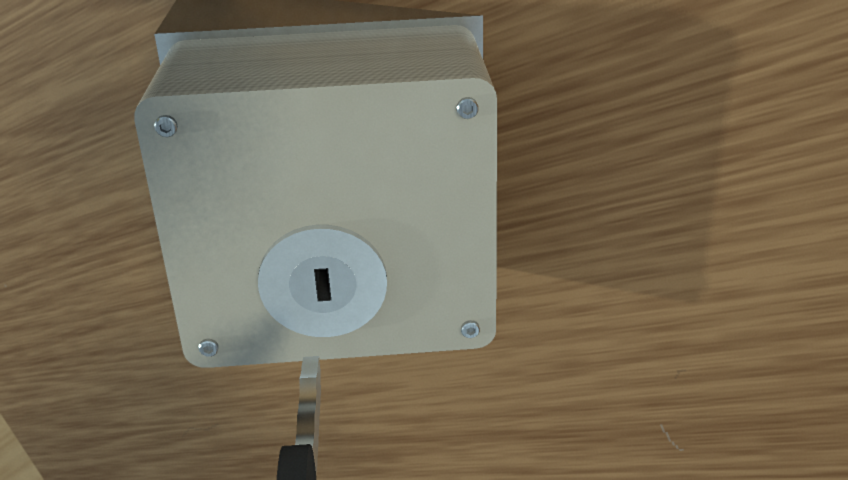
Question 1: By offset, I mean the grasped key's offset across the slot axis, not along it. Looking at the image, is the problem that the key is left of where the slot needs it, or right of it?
It's left of it.
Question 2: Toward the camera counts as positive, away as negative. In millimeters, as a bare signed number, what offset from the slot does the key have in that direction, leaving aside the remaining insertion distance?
7.6
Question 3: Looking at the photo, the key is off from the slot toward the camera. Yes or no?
Yes
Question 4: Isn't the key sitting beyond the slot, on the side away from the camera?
No
